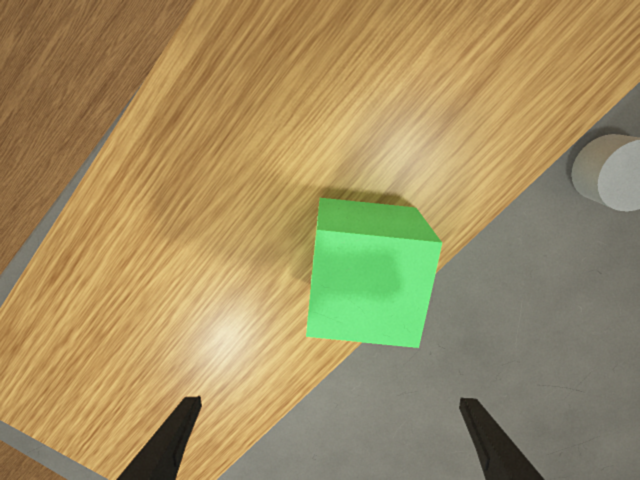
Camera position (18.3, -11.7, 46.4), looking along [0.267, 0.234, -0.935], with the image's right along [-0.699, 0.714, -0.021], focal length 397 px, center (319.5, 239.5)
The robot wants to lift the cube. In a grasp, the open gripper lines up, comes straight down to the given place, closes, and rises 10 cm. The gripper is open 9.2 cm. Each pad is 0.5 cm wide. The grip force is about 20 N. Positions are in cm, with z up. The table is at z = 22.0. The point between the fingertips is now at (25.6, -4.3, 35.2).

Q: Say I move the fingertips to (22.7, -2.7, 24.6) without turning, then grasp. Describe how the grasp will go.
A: It's held firmly, and lifts cleanly.

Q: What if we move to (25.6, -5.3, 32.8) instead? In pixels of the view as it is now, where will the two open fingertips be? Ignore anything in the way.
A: (199, 344) and (426, 345)

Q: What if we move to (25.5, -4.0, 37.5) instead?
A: (189, 460) and (494, 463)

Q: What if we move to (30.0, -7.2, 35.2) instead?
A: (69, 422) and (316, 424)

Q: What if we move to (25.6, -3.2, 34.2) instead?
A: (230, 397) and (469, 399)

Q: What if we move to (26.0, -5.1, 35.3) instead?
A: (176, 396) and (437, 397)

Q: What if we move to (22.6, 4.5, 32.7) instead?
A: (413, 433) and (622, 435)

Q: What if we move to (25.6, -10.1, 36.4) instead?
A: (34, 320) and (345, 320)
